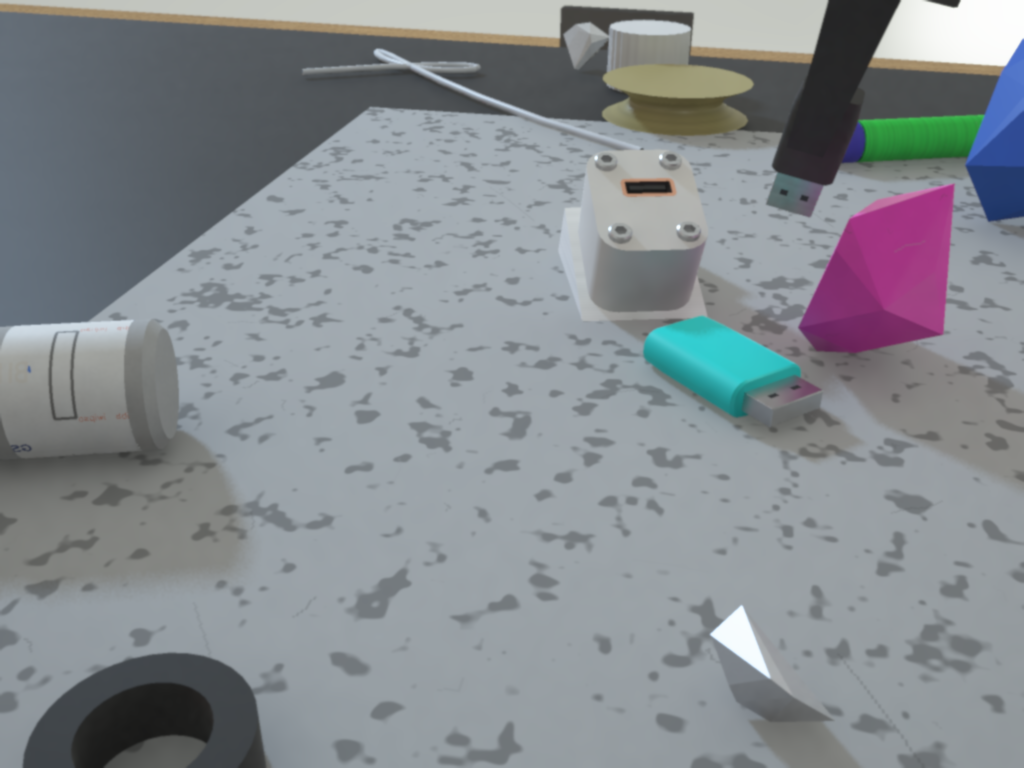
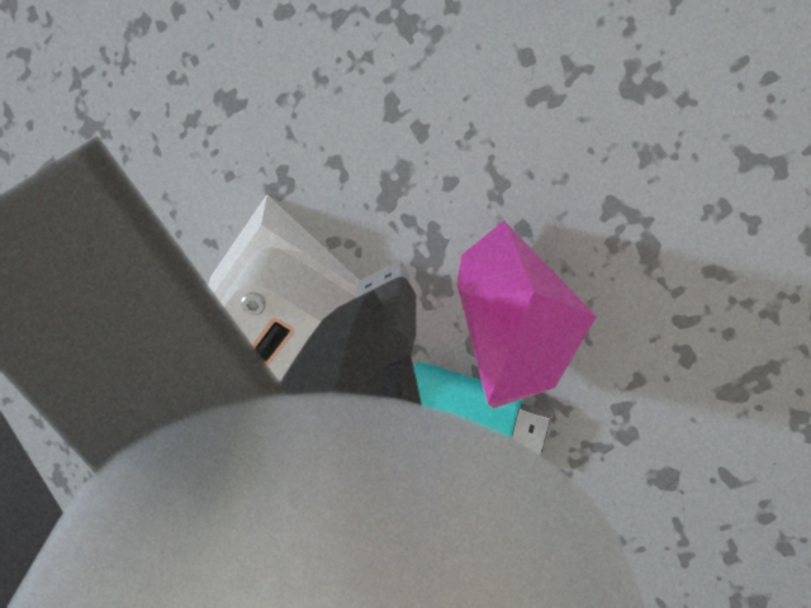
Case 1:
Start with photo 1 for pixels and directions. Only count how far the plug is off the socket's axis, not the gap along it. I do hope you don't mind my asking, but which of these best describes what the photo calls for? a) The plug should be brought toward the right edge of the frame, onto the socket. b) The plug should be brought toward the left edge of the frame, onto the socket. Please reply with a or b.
b

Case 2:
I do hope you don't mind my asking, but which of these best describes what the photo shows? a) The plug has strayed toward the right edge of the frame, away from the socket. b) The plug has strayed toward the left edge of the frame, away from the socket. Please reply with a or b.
a

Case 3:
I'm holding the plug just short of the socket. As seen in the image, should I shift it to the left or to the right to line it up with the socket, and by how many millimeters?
To the left, 37 mm

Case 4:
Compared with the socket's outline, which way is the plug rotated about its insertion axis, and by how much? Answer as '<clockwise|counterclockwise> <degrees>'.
clockwise 24.9

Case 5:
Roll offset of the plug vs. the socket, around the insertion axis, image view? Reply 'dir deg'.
cw 24.9

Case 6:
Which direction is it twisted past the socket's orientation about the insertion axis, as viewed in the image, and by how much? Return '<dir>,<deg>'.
clockwise,24.9
